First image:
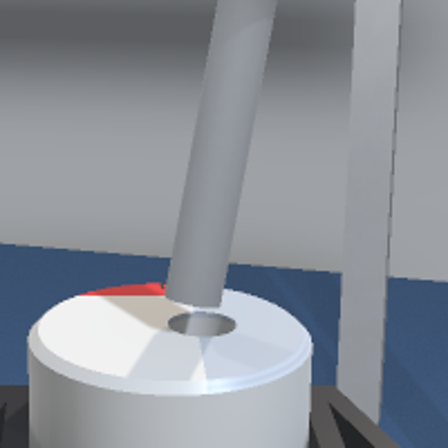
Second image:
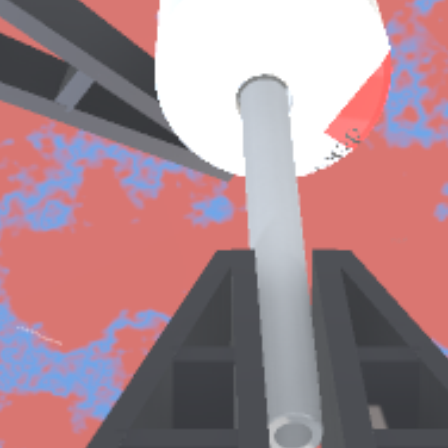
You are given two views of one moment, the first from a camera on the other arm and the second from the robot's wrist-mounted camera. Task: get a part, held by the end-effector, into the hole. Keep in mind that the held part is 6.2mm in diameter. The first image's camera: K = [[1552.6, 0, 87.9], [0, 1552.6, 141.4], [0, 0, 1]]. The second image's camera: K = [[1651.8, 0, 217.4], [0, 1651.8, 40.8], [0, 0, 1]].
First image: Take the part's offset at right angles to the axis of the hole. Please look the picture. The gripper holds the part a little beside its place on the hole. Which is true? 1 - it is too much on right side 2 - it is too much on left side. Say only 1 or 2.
2
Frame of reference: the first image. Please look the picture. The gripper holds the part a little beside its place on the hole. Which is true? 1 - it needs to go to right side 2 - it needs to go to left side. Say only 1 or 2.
1
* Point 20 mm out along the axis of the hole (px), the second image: (269, 165)
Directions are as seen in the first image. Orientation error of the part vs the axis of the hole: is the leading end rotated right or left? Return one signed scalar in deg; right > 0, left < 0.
-9
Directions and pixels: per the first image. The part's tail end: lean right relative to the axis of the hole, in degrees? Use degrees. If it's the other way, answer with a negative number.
9
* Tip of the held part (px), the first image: (192, 300)
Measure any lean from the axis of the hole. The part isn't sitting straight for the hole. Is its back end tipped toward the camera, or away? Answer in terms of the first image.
Away
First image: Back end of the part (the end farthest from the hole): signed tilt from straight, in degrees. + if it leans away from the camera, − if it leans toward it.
10°
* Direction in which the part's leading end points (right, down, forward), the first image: [-0.17, 0.98, 0.10]
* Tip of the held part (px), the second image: (264, 99)
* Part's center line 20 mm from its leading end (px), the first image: (225, 120)
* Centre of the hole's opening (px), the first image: (202, 324)
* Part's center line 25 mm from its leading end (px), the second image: (274, 225)
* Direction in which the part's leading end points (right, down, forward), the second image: [-0.03, -0.56, 0.83]
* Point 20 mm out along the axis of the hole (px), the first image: (205, 148)
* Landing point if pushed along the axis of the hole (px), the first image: (191, 327)
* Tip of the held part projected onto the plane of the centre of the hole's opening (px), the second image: (263, 89)
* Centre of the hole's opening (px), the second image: (264, 101)
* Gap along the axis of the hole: 3.1 mm
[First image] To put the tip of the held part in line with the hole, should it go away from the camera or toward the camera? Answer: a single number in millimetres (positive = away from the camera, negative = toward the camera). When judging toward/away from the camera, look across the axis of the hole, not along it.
1.2
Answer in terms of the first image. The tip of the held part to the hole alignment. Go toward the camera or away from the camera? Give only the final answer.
Away
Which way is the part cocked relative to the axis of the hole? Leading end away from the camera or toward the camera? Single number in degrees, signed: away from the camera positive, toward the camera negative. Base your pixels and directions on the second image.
-13
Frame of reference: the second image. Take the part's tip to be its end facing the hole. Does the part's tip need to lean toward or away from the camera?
It needs to lean away from the camera.
